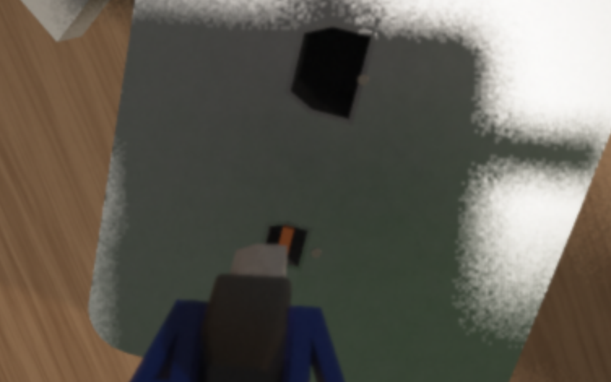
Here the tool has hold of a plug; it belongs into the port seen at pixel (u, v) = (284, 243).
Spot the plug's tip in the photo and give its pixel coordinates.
[261, 268]
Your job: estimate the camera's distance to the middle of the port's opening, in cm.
18.5 cm
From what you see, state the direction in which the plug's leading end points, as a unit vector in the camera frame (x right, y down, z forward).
[0.08, -0.42, 0.91]
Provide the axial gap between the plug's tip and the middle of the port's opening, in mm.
51
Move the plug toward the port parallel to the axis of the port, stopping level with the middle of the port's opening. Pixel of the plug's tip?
[302, 153]
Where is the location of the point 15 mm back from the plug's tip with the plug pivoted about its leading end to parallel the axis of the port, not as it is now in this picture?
[242, 319]
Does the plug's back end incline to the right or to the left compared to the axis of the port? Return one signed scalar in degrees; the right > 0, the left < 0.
+4
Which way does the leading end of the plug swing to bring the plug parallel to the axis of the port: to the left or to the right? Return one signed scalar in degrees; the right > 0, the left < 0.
+4
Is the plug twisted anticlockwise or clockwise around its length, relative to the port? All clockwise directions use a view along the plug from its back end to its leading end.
Anticlockwise
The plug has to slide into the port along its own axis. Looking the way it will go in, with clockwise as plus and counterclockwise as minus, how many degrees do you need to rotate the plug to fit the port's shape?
+12°
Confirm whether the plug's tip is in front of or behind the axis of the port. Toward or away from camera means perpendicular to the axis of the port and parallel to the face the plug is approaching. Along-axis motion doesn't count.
In front
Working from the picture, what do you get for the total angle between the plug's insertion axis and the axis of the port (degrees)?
4
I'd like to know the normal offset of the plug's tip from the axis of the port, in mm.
20
